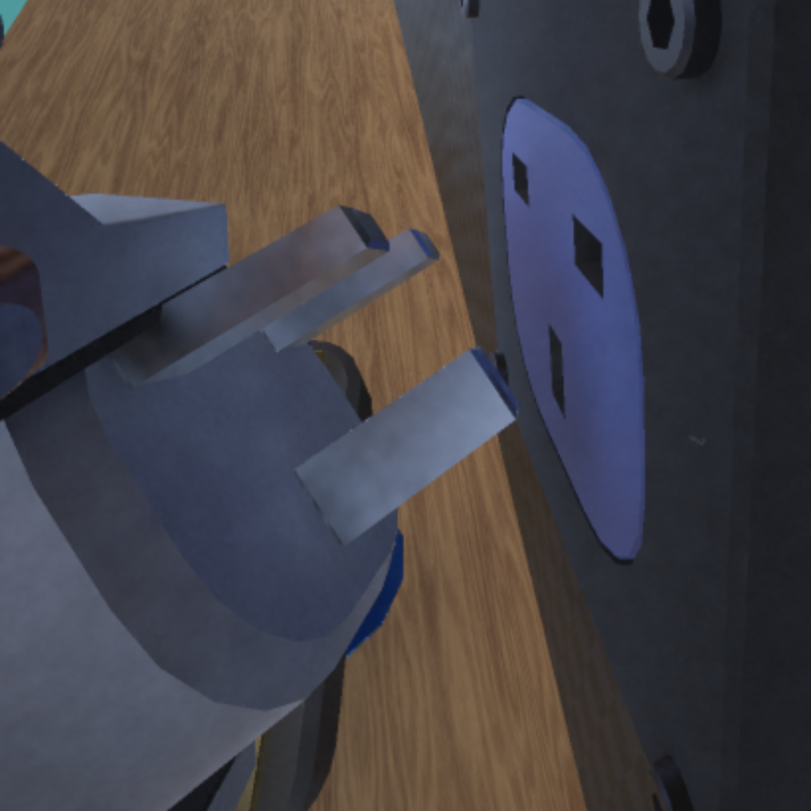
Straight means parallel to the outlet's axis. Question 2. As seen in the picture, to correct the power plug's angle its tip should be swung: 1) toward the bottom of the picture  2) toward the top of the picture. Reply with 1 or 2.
1

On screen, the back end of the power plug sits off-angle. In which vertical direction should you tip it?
Up

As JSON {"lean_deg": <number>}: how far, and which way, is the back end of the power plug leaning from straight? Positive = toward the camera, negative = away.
{"lean_deg": -14.6}

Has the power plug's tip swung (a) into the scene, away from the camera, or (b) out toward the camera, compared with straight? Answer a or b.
b

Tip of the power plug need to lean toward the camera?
No

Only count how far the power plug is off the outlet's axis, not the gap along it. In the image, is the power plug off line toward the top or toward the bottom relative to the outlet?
Toward the top

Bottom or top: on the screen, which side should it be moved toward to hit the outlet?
bottom

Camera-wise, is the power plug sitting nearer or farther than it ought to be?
farther

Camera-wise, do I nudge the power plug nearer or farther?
nearer
